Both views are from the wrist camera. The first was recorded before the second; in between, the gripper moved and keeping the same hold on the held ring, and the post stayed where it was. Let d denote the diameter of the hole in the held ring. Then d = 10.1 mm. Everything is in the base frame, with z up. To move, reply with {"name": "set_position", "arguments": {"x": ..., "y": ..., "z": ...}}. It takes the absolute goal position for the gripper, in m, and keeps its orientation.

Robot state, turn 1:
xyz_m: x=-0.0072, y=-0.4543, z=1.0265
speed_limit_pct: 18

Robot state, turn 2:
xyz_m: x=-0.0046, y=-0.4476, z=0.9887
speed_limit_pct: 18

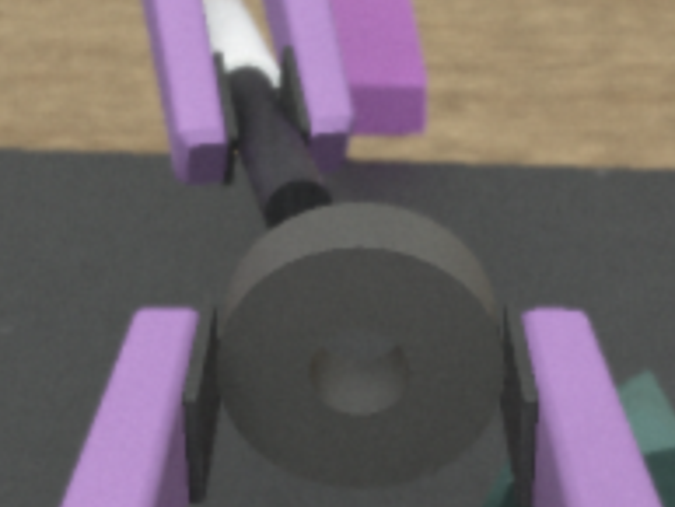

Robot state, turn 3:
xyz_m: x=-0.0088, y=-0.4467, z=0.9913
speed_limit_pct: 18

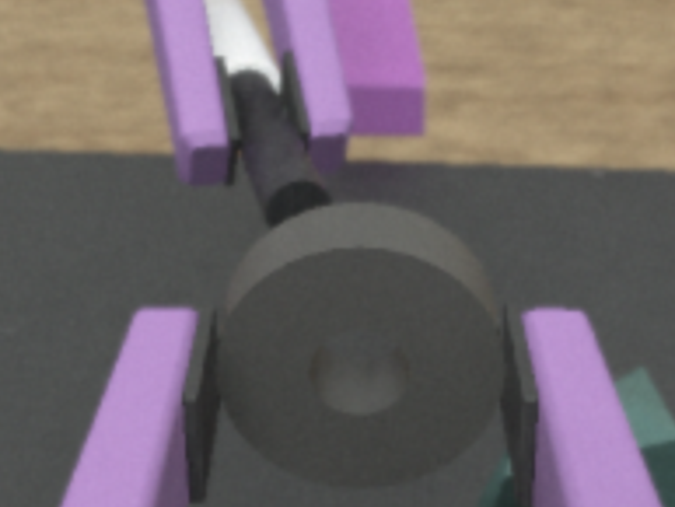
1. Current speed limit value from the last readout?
18%
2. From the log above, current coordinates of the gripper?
x=-0.0088, y=-0.4467, z=0.9913
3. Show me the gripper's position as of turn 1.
x=-0.0072, y=-0.4543, z=1.0265
